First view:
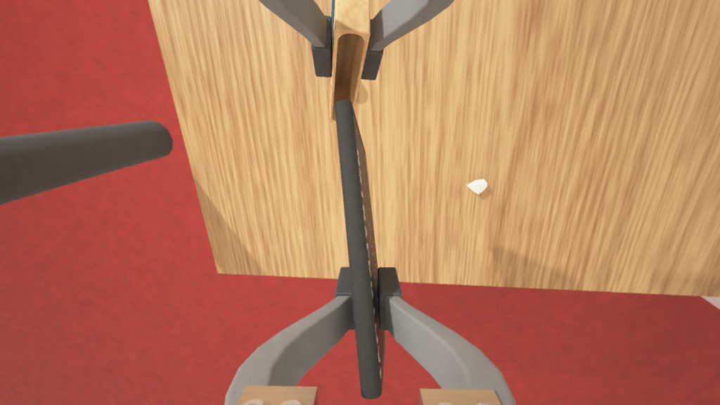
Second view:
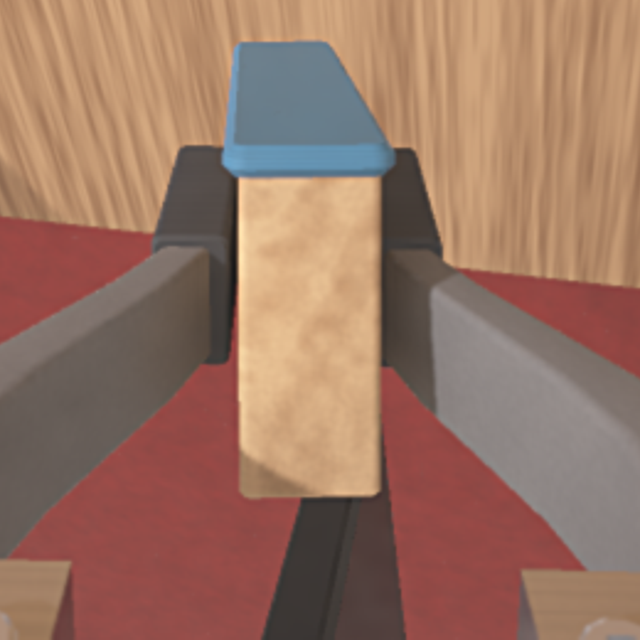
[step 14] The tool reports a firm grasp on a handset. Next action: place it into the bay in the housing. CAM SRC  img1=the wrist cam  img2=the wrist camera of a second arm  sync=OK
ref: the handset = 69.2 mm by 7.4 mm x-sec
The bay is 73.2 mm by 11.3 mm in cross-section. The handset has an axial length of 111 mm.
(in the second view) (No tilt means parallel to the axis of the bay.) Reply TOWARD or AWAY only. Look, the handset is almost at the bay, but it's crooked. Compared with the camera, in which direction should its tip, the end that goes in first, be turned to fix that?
AWAY
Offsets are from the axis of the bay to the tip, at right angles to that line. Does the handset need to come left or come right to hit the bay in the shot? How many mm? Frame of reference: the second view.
Left, 4.5 mm
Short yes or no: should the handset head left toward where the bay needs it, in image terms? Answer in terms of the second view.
Yes
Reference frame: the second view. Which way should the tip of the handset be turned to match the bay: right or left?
Right
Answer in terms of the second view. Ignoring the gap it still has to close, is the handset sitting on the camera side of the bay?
No
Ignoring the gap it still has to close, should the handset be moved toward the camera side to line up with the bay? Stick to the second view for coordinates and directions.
Yes
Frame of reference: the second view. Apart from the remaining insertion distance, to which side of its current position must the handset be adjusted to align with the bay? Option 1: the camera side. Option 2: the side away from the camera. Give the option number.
1
